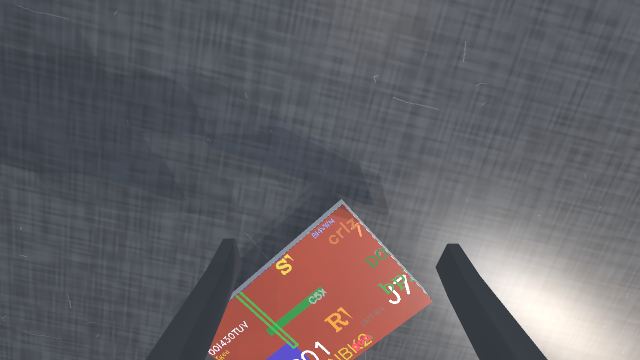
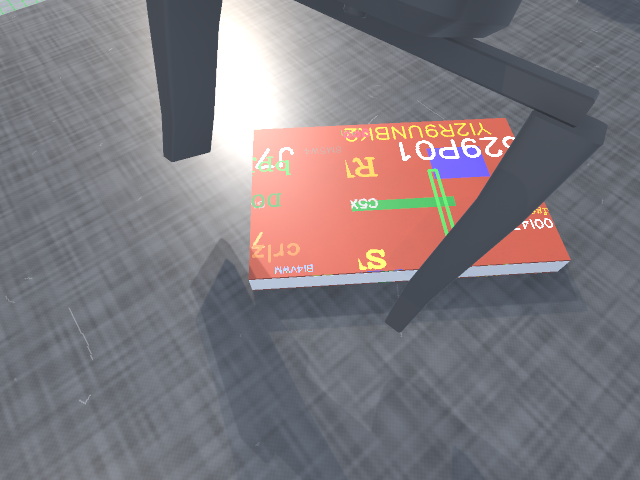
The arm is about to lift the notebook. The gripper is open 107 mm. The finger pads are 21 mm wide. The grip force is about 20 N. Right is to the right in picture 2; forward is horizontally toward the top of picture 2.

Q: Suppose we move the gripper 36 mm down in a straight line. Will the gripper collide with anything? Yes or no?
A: Yes
